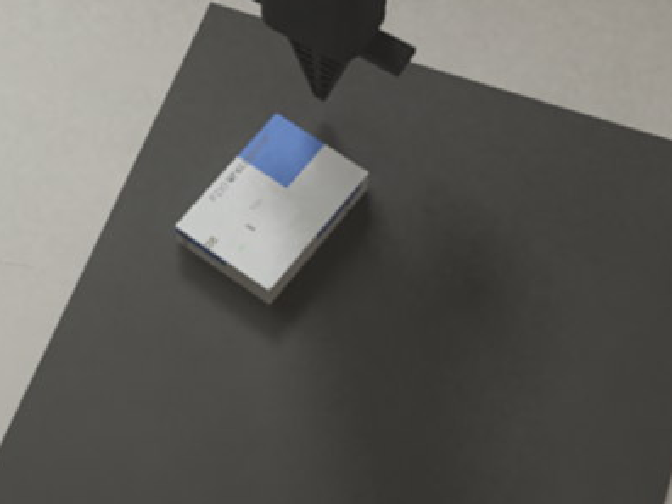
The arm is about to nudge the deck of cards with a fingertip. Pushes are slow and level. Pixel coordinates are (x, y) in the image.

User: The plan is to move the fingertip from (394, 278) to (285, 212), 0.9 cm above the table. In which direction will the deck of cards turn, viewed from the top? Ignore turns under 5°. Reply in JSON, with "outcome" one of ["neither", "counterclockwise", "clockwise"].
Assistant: {"outcome": "neither"}
